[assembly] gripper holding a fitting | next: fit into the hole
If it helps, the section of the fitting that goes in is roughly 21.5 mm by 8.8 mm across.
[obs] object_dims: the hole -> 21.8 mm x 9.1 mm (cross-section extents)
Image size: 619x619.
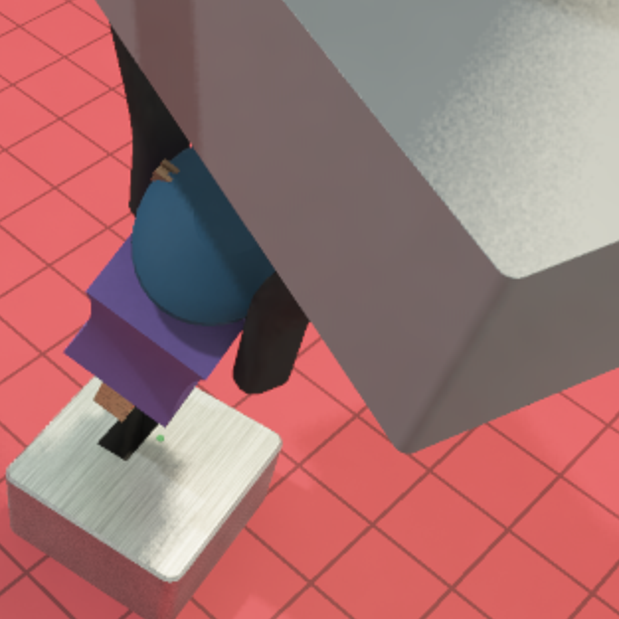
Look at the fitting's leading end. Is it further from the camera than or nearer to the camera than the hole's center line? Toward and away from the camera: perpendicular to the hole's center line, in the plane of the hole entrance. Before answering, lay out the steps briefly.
Tip at (132, 378), hole at (136, 424)
Gap along the axis ≈ 16.5 mm
Pushed straight in, it lands at (128, 419)
Its miss has a component of 3.7 px further from the camera
Scale that way ≈ 3.18 px/mm
Offset = 3.7 / 3.18 = 1.2 mm
Final answer: further
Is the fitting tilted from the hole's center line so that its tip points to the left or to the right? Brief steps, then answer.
Tip at (132, 378)
50 mm back along its center line: (184, 294)
If it were straight, that would be at (147, 216)
The difference has a component of 44.0 px to the right
At about 5.19 px/mm, that's 44.0 / 5.19 = 8.5 mm
Its back end leans asin(8.5 / 50) = 10° that way, so its tip points to the left
Final answer: left
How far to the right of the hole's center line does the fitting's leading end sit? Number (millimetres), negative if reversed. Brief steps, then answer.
Tip at (132, 378), hole at (136, 424)
Gap along the axis ≈ 16.5 mm
Pushed straight in, it lands at (128, 419)
Its miss has a component of 8.4 px to the left
Scale that way ≈ 3.96 px/mm
Offset = 8.4 / 3.96 = 2.1 mm
Final answer: -2.1
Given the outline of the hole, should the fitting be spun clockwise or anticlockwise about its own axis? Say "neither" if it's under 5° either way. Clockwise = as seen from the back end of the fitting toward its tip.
neither
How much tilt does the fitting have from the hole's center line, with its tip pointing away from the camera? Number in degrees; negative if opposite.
19
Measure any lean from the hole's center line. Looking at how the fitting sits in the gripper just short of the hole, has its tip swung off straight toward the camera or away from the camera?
Its tip has swung 19° away from the camera.
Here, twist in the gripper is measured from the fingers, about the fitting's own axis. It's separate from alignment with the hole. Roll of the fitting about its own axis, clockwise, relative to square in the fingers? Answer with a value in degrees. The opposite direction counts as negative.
-32
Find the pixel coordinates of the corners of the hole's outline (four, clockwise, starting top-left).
(145, 388), (175, 405), (126, 461), (96, 443)
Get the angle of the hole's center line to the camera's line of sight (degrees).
37
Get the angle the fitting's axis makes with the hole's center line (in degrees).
22
